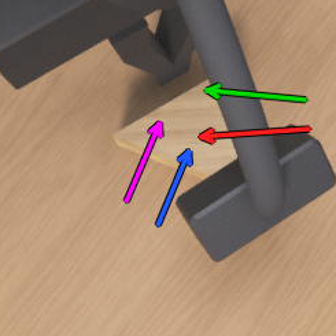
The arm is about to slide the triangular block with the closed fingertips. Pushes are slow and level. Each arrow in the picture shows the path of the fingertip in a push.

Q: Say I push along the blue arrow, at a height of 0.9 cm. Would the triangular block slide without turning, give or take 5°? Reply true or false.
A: true
